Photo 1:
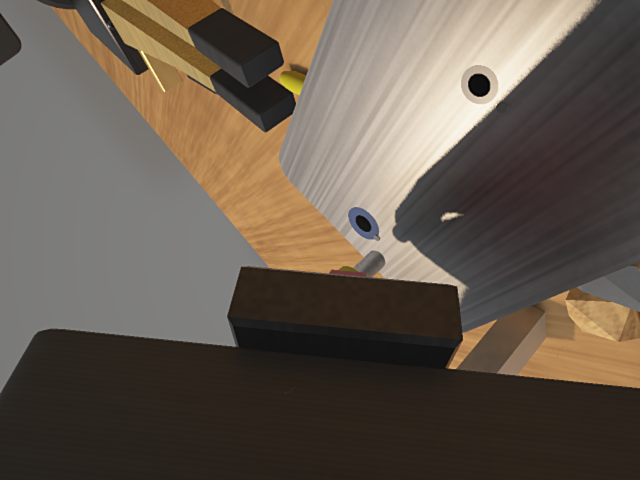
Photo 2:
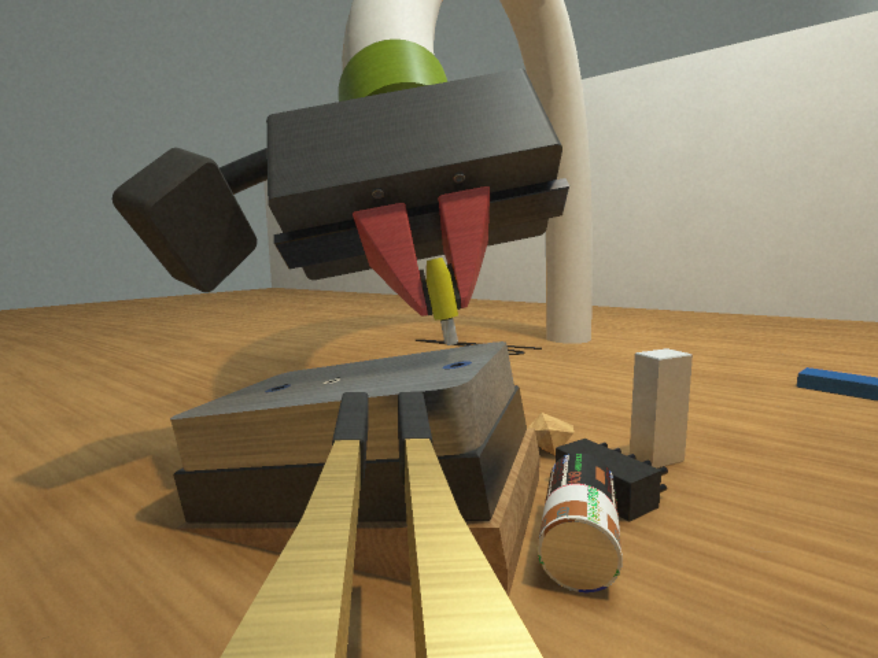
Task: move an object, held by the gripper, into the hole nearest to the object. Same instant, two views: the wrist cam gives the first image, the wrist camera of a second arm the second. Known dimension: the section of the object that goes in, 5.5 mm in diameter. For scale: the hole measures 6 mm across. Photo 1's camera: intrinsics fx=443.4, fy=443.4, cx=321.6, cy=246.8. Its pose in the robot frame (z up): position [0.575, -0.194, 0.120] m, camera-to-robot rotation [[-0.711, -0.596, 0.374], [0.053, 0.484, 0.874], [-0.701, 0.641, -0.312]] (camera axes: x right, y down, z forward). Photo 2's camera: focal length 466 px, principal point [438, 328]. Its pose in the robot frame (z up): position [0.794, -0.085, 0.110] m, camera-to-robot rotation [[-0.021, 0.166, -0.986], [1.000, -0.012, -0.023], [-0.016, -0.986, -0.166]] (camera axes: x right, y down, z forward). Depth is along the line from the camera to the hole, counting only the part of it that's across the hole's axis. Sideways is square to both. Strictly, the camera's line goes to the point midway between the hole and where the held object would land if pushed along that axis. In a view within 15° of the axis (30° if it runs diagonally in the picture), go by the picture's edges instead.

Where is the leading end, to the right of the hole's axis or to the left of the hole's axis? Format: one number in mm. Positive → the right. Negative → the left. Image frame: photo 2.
-0.4
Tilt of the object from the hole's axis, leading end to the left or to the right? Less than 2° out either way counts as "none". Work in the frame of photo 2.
none
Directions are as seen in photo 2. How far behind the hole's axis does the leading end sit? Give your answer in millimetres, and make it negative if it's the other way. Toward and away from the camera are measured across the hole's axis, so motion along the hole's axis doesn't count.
10.8
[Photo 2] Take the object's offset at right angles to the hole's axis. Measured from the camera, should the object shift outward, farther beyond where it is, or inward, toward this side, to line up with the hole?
Inward
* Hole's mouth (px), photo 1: [363, 223]
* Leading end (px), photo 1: [379, 256]
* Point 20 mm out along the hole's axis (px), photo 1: [318, 264]
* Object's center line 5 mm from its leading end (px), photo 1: [368, 267]
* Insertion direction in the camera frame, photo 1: [0.66, -0.58, 0.49]
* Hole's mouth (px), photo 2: [457, 365]
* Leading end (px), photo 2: [451, 344]
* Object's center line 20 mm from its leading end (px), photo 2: [441, 295]
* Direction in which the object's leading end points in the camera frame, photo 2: [0.20, 0.97, 0.11]
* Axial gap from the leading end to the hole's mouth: 6.8 mm
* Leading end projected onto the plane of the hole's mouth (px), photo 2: [455, 360]
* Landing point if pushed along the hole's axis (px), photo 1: [393, 242]
